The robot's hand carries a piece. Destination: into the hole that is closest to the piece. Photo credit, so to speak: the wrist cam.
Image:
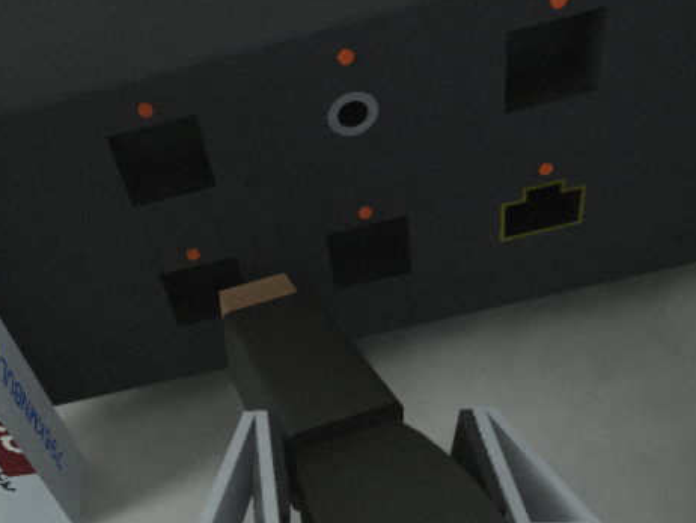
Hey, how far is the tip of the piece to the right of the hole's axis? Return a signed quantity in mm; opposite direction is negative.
7.5
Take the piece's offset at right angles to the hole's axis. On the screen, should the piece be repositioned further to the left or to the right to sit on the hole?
It should be repositioned further to the left.
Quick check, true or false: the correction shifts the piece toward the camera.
True
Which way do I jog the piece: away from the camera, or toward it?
toward
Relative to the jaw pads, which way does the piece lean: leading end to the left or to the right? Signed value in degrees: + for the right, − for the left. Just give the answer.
-17
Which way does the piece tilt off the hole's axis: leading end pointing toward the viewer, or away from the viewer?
Away
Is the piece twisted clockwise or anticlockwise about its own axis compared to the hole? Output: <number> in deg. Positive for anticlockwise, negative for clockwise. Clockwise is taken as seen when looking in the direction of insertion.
-8
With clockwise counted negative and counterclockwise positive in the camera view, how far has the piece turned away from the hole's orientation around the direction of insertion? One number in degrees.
-8°
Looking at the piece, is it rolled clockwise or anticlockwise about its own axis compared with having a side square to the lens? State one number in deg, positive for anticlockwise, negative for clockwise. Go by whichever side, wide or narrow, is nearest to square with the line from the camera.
-21
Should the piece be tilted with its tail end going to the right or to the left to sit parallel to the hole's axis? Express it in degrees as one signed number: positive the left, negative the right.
14
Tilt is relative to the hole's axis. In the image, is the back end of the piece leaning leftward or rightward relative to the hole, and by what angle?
Rightward, 14°
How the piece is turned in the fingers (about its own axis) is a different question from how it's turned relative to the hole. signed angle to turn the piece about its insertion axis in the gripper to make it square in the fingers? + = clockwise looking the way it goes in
+7°
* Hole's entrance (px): [206, 292]
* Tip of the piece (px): [253, 309]
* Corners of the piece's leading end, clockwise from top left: [219, 291], [281, 273], [285, 325], [226, 343]
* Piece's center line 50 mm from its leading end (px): [381, 515]
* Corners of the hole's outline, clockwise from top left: [158, 275], [236, 256], [251, 309], [178, 326]
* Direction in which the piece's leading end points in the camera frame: [-0.30, -0.64, 0.71]
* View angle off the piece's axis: 40°
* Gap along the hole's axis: 3.5 mm
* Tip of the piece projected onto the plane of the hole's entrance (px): [251, 294]
